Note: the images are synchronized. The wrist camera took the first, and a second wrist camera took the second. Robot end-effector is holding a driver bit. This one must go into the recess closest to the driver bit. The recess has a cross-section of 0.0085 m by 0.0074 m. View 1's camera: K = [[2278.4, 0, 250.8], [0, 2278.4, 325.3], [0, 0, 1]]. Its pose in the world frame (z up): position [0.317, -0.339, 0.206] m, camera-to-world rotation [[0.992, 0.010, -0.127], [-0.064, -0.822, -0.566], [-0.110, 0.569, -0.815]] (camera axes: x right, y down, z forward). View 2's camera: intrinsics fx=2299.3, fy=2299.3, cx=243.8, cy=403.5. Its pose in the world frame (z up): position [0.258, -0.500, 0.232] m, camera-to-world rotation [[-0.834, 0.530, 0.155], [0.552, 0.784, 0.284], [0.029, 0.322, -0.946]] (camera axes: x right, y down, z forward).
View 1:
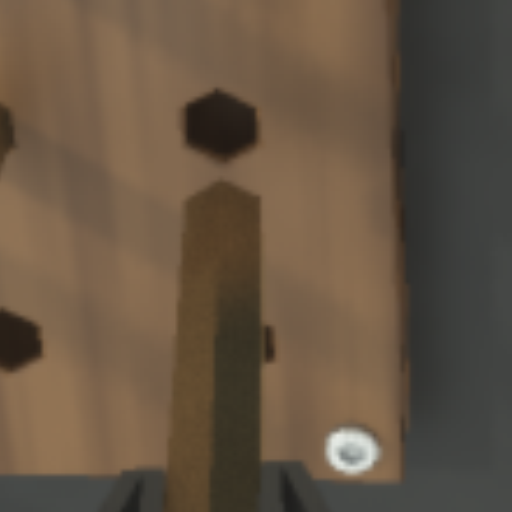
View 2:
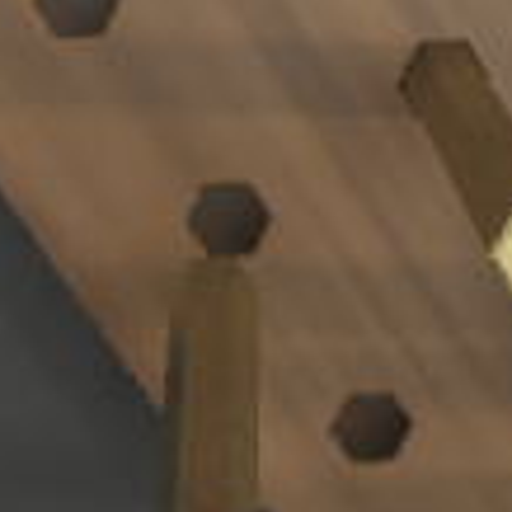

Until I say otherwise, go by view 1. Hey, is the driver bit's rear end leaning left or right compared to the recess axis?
Right
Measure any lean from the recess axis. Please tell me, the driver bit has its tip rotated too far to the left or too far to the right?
Too far to the left.
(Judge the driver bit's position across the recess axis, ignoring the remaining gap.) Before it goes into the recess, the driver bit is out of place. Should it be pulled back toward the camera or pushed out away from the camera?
Pushed out
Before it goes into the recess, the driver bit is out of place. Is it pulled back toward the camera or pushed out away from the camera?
Pulled back
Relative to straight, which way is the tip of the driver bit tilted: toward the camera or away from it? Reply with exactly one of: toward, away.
away
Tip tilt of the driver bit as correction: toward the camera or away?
As correction, the tip should be tilted 8.1° toward the camera.
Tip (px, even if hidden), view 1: (223, 215)
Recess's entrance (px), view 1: (220, 128)
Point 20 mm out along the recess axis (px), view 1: (194, 237)
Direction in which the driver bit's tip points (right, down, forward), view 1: [0.00, -0.47, 0.88]
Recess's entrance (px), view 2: (228, 221)
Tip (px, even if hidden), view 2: (214, 288)
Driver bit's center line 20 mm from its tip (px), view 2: (211, 389)
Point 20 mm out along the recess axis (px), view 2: (233, 276)
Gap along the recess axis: 17 mm
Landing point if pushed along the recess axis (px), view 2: (211, 240)
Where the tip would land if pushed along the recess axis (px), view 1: (244, 122)
